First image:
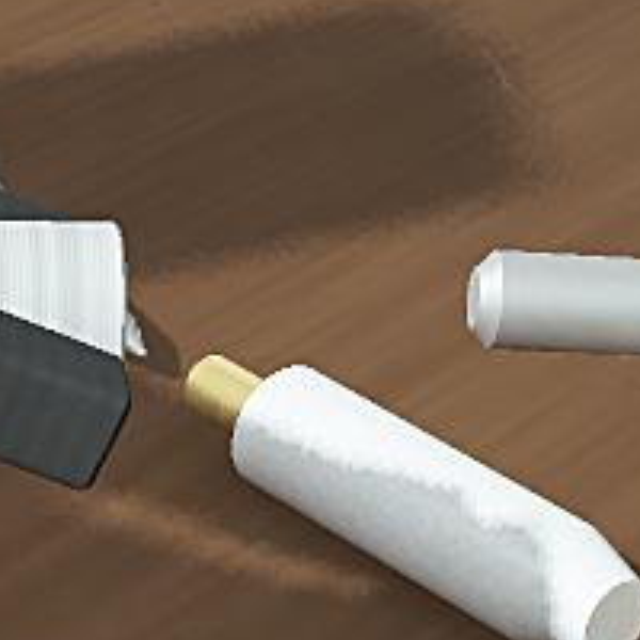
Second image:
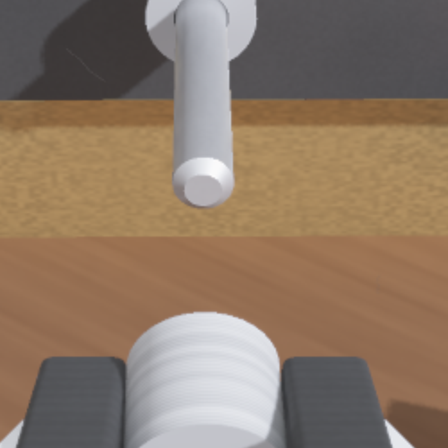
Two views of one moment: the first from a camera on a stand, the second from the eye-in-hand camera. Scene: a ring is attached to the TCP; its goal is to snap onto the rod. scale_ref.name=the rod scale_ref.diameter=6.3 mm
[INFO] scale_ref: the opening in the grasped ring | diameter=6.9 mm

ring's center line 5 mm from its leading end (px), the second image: [203, 407]
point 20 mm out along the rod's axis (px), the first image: [167, 280]
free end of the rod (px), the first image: [473, 298]
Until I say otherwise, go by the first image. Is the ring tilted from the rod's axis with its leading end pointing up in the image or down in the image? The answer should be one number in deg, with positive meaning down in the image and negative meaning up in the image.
-2
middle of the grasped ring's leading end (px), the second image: [202, 367]
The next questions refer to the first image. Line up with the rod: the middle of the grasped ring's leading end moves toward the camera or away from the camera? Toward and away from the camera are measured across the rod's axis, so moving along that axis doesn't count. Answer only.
toward
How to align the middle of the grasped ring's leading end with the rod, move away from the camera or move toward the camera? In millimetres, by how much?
1.6 mm toward
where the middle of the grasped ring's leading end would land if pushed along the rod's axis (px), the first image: [464, 349]
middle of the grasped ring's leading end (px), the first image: [114, 329]
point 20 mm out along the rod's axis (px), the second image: [204, 314]
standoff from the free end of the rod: 23.1 mm
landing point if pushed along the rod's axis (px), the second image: [201, 220]
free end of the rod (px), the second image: [203, 190]
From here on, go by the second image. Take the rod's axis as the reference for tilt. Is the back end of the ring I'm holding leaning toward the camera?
No.
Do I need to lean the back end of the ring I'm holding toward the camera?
Yes.
